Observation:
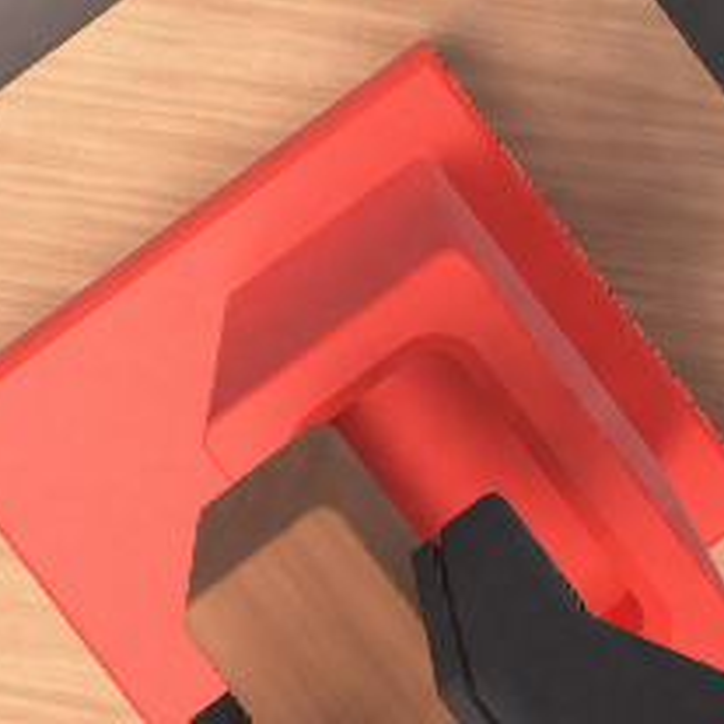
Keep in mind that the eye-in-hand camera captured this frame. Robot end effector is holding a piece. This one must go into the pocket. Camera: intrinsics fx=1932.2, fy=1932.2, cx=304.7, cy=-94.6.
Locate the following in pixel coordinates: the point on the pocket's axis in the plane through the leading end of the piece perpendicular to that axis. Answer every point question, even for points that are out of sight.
[498, 620]

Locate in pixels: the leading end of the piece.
[370, 615]

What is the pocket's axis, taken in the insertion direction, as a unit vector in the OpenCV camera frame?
[0.00, -0.04, 1.00]

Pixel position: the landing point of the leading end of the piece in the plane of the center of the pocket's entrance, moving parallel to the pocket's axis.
[364, 538]

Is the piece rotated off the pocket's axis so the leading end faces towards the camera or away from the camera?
Away

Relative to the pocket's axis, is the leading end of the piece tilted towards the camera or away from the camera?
Away

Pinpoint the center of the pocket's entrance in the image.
[480, 543]

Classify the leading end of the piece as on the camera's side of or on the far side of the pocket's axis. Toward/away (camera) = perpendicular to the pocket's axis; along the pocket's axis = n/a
Camera's side

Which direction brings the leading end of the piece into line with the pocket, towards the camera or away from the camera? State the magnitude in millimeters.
Away, 2.0 mm

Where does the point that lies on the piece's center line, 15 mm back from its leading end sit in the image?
[379, 696]

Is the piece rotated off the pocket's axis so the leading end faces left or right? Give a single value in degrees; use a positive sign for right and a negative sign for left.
-1
